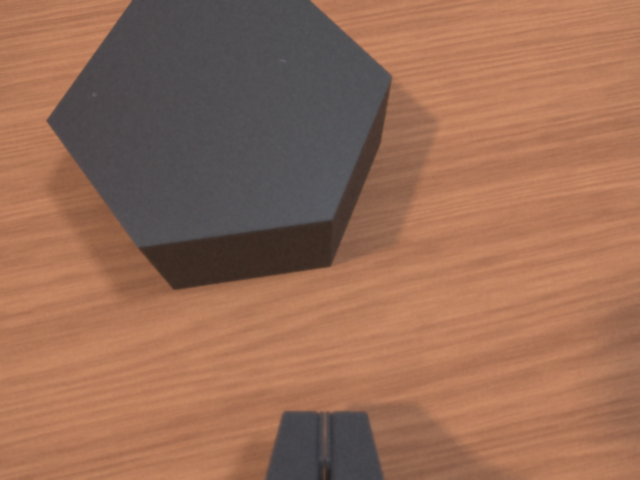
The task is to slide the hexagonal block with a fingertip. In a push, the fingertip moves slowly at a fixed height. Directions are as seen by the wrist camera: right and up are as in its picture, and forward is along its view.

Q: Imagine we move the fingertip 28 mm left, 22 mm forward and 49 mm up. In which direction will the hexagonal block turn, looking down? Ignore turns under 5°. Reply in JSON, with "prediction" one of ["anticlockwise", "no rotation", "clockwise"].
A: {"prediction": "clockwise"}
